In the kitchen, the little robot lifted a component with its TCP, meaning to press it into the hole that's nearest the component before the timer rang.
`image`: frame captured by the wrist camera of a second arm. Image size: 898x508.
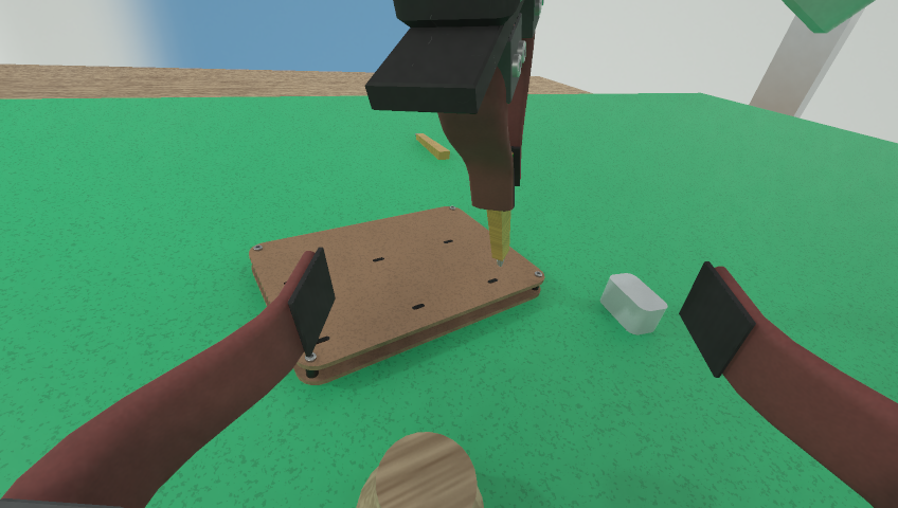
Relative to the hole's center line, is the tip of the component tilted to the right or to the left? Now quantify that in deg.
9° right
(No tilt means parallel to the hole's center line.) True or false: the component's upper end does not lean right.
true
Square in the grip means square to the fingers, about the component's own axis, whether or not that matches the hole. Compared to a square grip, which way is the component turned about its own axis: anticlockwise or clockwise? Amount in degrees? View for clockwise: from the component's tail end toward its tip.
Can't tell exactly from this view: probably between 28° clockwise and 7° anticlockwise. A closer look or another angle would help.
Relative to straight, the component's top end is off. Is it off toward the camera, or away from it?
toward
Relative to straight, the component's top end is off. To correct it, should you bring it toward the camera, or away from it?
away
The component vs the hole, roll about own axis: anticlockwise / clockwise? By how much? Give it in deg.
Can't tell exactly from this view: probably between 12° anticlockwise and 48° anticlockwise. A closer look or another angle would help.
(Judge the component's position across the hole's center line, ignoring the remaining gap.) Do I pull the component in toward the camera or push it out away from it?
Pull it in toward the camera, 2.4 mm.
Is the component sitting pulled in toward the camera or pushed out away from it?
Pushed out away from the camera, 2.4 mm.
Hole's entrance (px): (492, 280)
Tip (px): (501, 264)
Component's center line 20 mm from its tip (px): (500, 240)
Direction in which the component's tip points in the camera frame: [0.12, 0.64, 0.76]
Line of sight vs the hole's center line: 54°
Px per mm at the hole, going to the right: 1.8
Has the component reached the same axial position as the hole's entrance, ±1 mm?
No
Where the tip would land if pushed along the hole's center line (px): (497, 279)
